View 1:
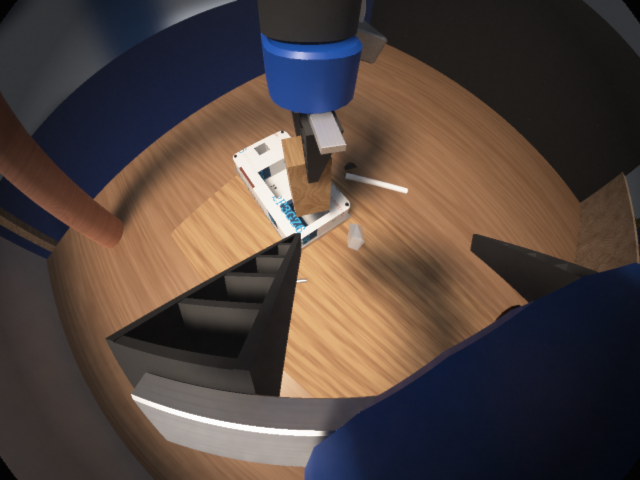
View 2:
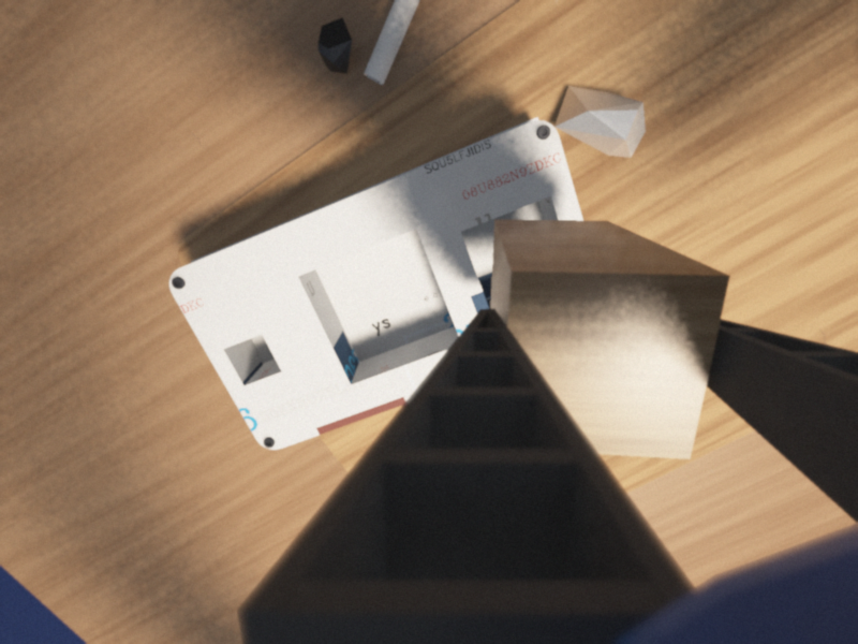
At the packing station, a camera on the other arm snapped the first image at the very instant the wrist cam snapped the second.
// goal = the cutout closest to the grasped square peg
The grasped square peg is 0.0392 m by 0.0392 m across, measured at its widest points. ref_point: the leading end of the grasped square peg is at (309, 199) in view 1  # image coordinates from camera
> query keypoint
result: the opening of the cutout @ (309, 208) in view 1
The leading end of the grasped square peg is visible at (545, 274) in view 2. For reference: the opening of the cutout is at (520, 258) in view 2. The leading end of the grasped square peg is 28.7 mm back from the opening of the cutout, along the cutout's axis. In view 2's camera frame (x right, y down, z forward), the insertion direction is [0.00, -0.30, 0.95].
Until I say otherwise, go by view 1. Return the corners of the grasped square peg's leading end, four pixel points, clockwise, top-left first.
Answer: (290, 190), (321, 184), (329, 209), (296, 217)

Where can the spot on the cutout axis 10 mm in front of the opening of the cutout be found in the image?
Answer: (309, 204)

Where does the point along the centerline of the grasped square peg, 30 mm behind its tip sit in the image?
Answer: (308, 184)

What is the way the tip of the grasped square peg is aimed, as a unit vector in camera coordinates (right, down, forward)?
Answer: [0.01, 0.43, 0.90]

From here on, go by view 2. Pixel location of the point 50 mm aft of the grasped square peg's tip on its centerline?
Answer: (572, 317)

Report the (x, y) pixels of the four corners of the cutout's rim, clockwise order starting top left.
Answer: (460, 231), (551, 195), (577, 283), (491, 315)

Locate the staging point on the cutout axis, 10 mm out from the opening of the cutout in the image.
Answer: (524, 262)

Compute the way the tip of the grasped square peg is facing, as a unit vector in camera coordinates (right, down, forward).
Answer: [0.10, -0.33, 0.94]

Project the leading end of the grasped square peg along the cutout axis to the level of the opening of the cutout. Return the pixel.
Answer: (529, 260)

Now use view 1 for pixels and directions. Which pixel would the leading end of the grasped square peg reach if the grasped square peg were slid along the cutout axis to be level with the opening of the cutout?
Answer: (309, 211)

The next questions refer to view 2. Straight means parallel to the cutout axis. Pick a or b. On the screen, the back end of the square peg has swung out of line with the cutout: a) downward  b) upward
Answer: a

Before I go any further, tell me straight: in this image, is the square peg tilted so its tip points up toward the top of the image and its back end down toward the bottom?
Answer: Yes

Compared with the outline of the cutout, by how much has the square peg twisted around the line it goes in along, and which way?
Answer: Clockwise, 21°.

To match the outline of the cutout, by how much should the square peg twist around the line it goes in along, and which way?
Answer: Anticlockwise, 21°.

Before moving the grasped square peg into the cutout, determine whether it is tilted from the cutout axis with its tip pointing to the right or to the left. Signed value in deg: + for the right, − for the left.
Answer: 6

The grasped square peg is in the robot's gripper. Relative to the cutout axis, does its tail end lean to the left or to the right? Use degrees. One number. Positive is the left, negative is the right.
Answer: 6

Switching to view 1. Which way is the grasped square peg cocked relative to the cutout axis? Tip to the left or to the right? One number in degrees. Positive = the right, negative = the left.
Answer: 3

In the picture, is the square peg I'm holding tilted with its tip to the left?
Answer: No

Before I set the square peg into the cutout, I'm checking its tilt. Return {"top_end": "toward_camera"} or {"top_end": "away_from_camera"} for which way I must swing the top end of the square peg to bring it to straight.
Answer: {"top_end": "toward_camera"}

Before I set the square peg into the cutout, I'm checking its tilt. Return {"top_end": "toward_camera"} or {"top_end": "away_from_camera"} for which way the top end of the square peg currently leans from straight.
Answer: {"top_end": "away_from_camera"}

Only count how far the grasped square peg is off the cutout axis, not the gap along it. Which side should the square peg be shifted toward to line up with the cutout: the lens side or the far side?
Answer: the far side

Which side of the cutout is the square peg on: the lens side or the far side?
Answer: the lens side
